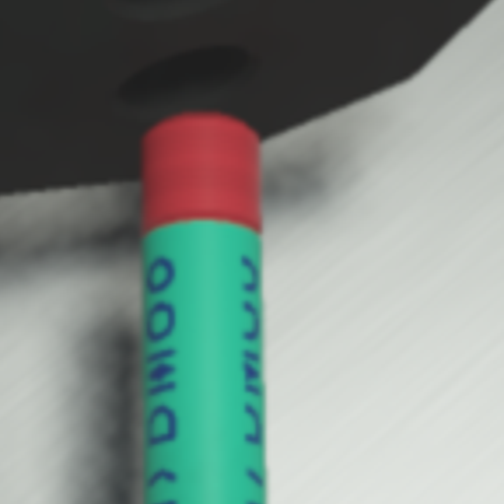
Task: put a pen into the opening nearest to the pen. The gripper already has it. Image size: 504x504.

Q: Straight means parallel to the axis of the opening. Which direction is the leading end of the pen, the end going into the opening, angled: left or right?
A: right
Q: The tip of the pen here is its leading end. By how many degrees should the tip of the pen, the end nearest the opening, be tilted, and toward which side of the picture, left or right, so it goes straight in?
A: 15° to the left
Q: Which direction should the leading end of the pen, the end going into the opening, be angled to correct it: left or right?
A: left
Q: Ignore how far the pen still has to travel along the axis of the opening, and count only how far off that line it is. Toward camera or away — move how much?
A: 2.0 mm toward the camera.
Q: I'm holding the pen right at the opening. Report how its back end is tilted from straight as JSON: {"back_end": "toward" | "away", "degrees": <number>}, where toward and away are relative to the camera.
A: {"back_end": "toward", "degrees": 6}
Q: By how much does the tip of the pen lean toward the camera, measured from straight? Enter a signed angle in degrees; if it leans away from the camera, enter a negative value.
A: -6°
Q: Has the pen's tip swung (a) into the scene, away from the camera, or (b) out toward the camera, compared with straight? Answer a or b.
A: a
